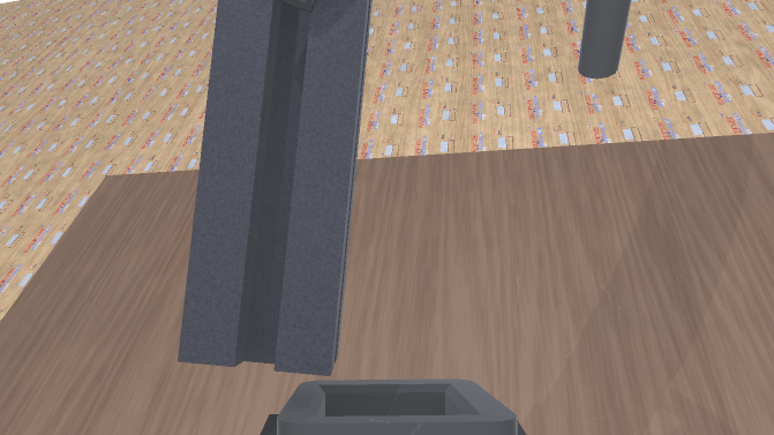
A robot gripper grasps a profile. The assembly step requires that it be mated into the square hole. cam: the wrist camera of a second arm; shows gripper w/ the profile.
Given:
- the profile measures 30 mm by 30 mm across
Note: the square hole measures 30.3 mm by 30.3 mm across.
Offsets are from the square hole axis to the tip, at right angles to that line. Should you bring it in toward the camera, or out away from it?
In toward the camera
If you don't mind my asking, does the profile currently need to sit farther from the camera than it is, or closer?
closer
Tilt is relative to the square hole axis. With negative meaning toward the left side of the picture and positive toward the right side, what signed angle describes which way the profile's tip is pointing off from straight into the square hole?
-6°
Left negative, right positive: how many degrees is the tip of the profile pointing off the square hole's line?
-6°
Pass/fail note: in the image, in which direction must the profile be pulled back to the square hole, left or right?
Right
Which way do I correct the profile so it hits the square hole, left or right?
right
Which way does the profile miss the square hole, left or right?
left
